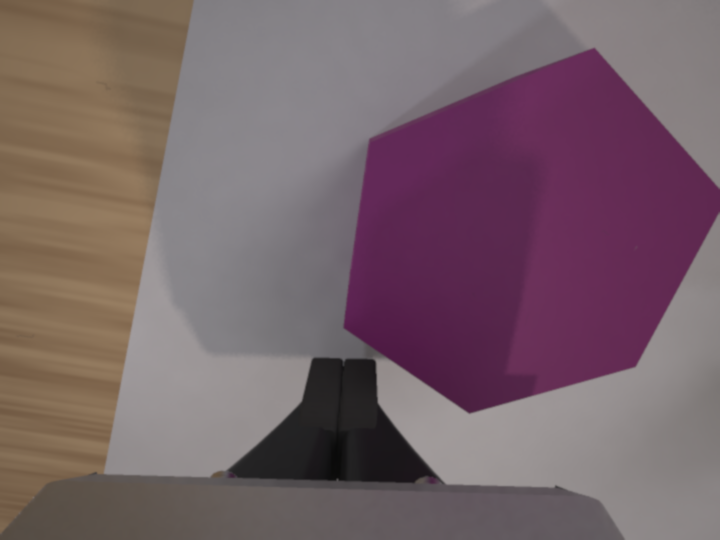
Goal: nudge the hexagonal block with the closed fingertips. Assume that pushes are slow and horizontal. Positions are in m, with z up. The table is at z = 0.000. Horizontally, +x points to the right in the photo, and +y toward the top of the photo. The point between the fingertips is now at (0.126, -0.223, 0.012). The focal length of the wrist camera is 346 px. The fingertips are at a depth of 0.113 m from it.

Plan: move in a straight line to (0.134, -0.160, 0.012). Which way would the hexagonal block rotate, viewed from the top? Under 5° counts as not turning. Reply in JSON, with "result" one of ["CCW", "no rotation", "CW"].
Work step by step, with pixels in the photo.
The push goes from (343, 383) to (368, 188).
In the photo, it goes mostly up.
The center of mass is at (492, 244). Projected to the push's height, it's at (487, 239).
The push's line passes left of the center of mass.
Pushing up, left of the center of mass, turns it clockwise.
Answer: {"result": "CW"}
